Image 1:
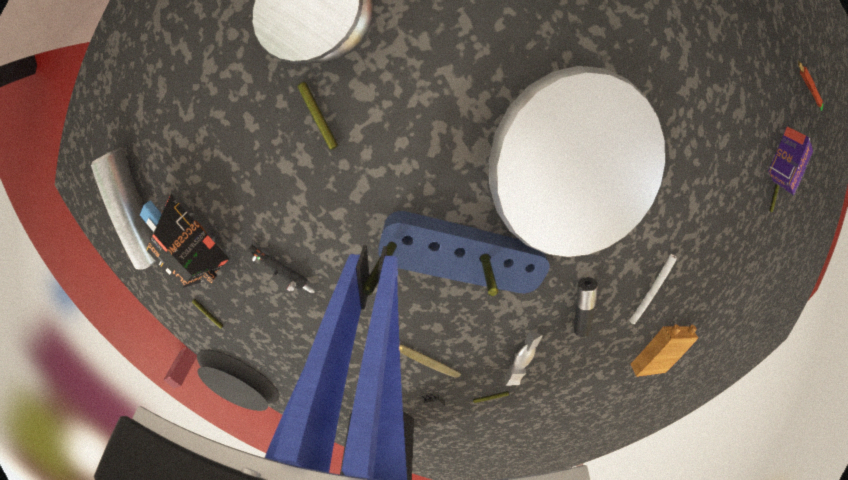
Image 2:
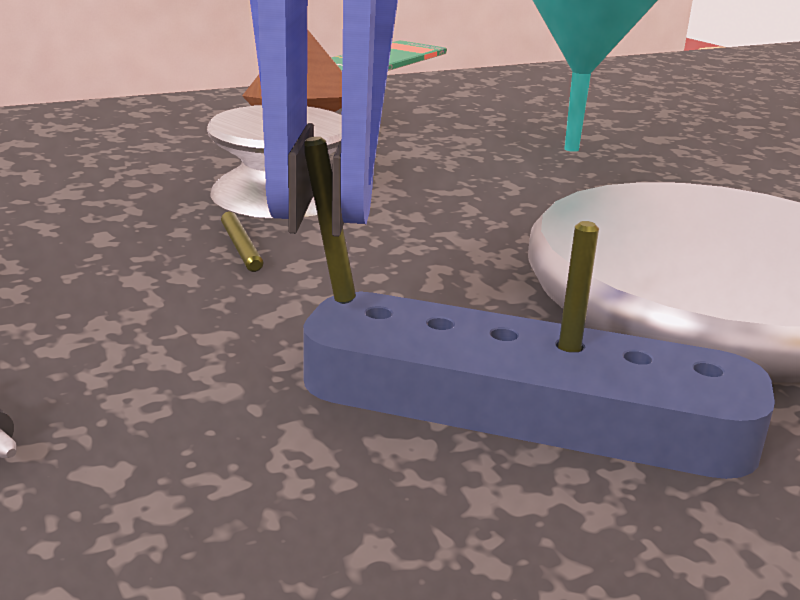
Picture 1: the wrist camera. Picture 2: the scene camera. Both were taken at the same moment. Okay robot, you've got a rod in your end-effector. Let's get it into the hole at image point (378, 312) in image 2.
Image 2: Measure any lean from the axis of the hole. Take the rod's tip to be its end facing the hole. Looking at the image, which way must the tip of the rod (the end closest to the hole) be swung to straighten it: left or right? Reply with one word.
left
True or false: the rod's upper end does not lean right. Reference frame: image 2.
true
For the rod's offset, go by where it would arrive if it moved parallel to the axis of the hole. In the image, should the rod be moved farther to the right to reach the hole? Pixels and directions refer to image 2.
Yes
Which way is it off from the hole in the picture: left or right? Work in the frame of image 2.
Left
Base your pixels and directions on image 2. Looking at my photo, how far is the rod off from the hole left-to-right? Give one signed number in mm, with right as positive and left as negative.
-7.4 mm
